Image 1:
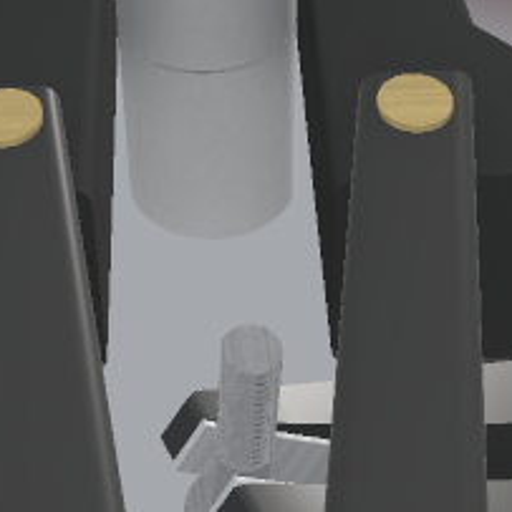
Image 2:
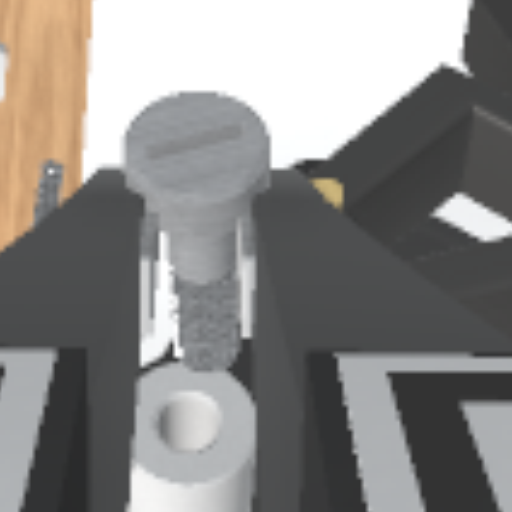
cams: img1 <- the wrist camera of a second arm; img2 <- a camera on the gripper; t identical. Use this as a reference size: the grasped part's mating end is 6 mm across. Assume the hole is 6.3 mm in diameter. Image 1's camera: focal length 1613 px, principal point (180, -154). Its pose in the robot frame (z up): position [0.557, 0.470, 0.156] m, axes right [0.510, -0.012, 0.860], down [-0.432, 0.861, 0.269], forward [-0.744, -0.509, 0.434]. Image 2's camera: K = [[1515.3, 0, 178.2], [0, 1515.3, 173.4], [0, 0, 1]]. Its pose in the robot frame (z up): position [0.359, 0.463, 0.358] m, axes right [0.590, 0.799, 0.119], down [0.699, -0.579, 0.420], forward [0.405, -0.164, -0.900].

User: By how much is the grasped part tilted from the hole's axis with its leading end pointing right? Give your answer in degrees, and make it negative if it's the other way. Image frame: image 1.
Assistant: 4
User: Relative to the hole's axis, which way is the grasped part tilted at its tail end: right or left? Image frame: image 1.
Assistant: left
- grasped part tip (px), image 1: (252, 347)
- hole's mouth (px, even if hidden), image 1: (213, 181)
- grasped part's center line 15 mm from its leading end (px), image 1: (244, 449)
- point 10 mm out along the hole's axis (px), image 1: (216, 263)
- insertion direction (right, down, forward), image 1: [-0.04, -0.85, -0.52]
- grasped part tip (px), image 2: (207, 347)
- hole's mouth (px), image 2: (187, 422)
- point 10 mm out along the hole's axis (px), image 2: (187, 376)
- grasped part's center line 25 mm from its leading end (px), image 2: (198, 177)
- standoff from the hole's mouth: 21 mm
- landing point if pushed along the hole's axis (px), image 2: (204, 444)
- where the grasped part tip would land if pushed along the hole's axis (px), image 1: (248, 185)
